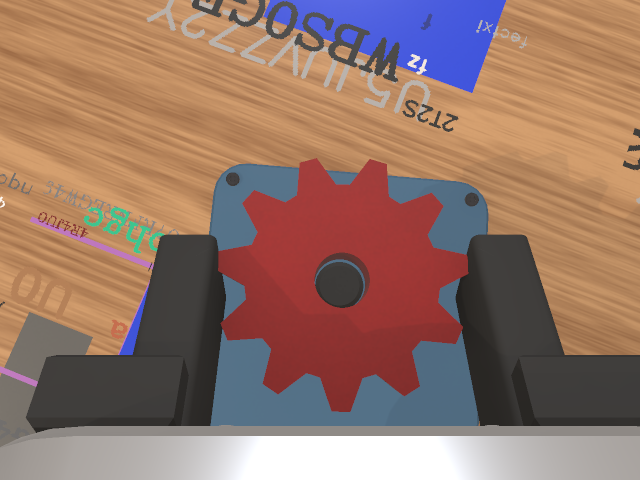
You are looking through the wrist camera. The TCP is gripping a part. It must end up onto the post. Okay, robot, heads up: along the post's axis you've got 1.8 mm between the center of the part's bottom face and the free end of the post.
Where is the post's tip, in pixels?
(339, 285)

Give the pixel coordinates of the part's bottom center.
(339, 284)

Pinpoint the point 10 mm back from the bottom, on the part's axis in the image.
(341, 280)

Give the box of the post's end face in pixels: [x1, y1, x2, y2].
[319, 265, 359, 305]

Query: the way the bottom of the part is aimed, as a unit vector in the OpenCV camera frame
[0.00, 0.15, 0.99]

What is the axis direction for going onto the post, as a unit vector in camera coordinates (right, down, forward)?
[0.00, 0.15, 0.99]

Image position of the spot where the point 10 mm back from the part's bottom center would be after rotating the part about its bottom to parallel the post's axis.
(341, 280)

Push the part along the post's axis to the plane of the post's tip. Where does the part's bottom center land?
(339, 285)

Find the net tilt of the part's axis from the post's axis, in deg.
0°
